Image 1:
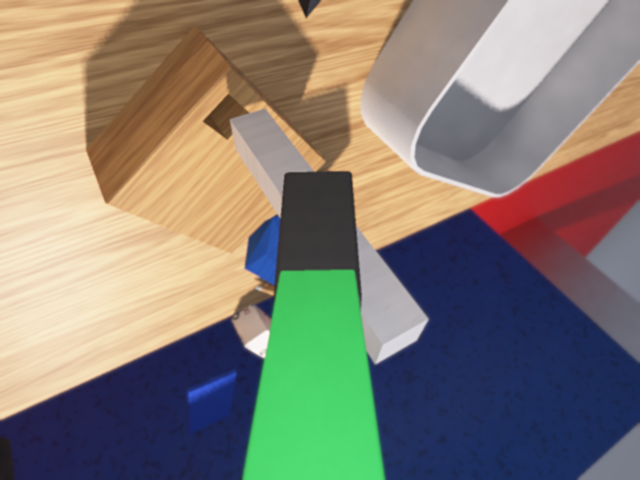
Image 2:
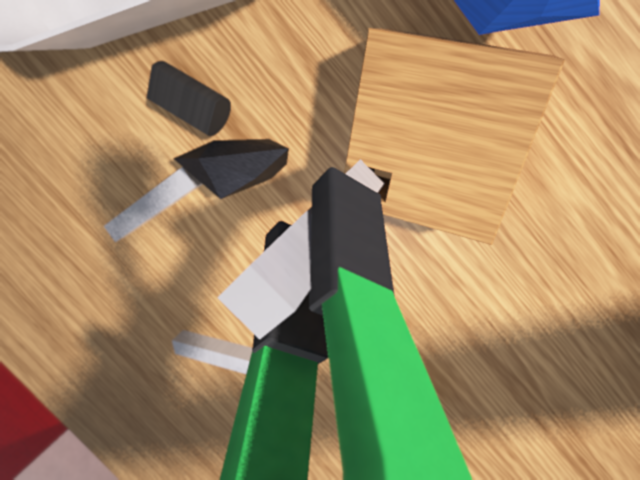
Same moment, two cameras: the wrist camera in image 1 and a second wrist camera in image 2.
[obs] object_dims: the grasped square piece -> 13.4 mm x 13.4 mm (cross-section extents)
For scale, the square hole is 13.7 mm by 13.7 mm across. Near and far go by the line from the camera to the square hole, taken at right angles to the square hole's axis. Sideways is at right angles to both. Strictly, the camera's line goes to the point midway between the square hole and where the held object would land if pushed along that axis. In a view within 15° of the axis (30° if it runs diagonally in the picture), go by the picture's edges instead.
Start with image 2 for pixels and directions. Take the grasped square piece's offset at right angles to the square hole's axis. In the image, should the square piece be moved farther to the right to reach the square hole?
Yes
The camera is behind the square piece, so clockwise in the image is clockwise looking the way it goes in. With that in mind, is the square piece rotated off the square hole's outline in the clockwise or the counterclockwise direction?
It's rotated off in the clockwise direction.
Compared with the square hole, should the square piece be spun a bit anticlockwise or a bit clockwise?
anticlockwise
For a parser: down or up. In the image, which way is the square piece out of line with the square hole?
up
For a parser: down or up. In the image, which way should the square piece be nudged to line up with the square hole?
down
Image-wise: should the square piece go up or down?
Down
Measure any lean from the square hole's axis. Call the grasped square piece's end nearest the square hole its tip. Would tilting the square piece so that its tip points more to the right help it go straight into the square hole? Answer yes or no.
yes
